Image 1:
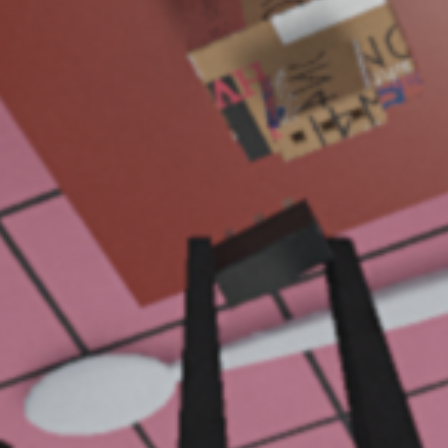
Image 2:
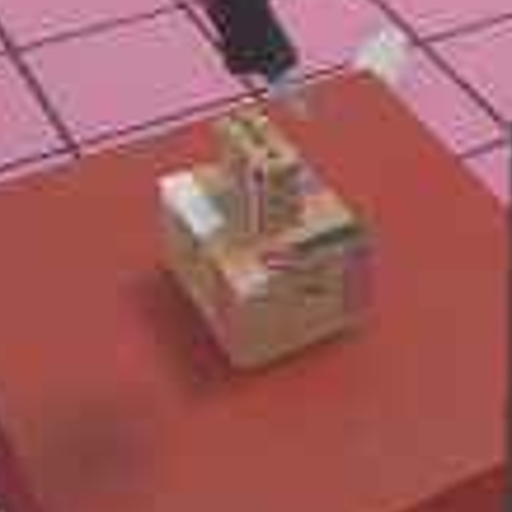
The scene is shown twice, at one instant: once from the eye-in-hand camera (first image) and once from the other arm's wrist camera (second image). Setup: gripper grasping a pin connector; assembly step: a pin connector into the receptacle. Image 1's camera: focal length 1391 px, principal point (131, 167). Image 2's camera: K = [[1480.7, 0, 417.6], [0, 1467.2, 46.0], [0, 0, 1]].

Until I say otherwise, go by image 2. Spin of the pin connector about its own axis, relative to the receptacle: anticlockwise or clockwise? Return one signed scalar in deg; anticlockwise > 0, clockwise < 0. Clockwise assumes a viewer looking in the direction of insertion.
2

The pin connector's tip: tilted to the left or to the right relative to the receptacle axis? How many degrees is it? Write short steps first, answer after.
Tip at (290, 104)
10 mm back along its center line: (264, 59)
If it were straight, that would be at (288, 53)
The difference has a component of 23.5 px to the left
At about 6.33 px/mm, that's 23.5 / 6.33 = 3.7 mm
Its back end leans asin(3.7 / 10) = 22° that way, so its tip points to the right
Answer: Right, 22 deg

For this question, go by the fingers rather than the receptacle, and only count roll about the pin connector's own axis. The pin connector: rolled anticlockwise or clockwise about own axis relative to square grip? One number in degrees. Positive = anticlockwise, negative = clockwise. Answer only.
29

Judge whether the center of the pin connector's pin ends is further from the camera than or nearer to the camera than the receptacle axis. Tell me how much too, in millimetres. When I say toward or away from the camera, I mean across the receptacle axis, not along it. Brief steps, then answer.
Image 2: tip at (290, 104), receptacle at (259, 137)
Image 1: tip at (259, 218), receptacle at (327, 126)
Let g be the gap along the axis, d the offset away from image 2's camera, and s the offset to the right in image 2
s ≈ 5.5 mm
In image 2 it looks 5.2 mm out along the axis: 0.8 g + 0.6 d - 0.01 s = 5.2
In image 1 it looks -13.4 mm across the axis (right is positive): 0.97 d - 0.24 s = -13.4
Solving: g = 15.9 mm, d = -12.5 mm
Answer: Nearer, 12.5 mm

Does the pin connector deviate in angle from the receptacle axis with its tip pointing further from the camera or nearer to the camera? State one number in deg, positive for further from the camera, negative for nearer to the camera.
1
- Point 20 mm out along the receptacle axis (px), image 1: (346, 203)
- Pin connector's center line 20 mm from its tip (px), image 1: (270, 260)
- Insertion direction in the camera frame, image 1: [-0.03, -0.60, 0.80]
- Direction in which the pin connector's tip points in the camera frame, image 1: [0.01, -0.26, 0.96]
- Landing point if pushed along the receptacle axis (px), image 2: (293, 180)
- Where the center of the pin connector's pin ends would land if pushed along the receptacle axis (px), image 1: (249, 156)
